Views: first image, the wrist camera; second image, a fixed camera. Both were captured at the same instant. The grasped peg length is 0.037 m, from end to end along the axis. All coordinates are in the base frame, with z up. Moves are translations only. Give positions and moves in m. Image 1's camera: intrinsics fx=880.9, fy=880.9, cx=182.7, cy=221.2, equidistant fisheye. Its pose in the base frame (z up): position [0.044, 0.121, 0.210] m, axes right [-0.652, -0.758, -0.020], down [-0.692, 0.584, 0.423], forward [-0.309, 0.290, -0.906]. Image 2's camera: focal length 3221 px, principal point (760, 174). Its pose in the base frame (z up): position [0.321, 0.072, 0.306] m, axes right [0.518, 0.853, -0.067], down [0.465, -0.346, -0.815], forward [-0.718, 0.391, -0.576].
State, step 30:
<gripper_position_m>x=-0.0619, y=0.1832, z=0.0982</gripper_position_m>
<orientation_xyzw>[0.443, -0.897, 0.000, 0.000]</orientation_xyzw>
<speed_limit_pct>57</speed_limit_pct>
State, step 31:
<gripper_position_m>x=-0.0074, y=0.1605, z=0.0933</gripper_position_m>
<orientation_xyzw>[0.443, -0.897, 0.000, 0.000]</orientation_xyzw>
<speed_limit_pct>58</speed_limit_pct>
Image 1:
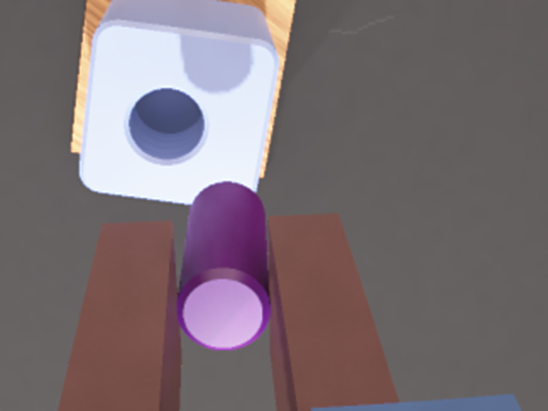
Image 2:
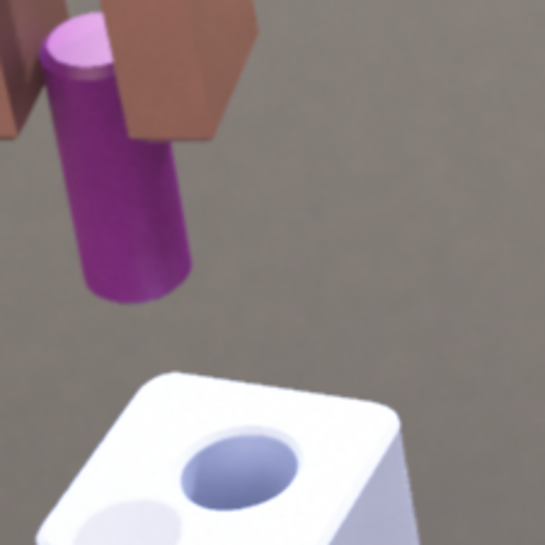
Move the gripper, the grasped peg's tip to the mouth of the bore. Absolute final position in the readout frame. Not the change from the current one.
x=0.0070, y=0.1638, z=0.0697

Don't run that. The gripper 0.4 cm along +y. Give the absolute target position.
x=-0.0074, y=0.1645, z=0.0933
